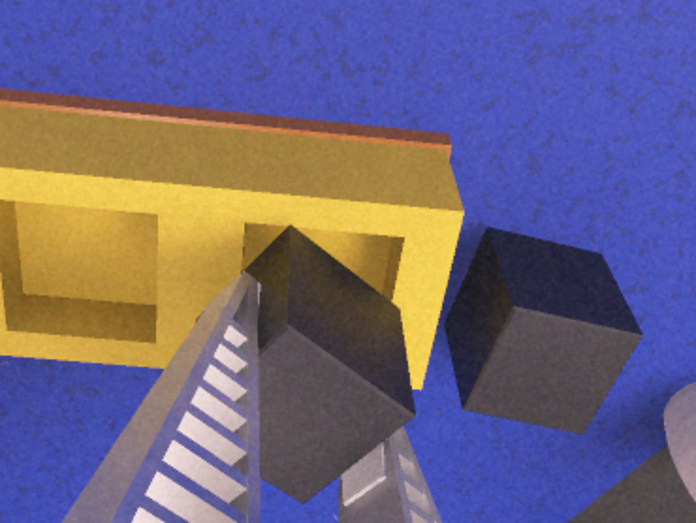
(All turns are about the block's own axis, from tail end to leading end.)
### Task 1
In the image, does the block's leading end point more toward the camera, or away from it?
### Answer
Away
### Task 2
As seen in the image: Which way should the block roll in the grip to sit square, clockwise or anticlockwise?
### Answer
Clockwise
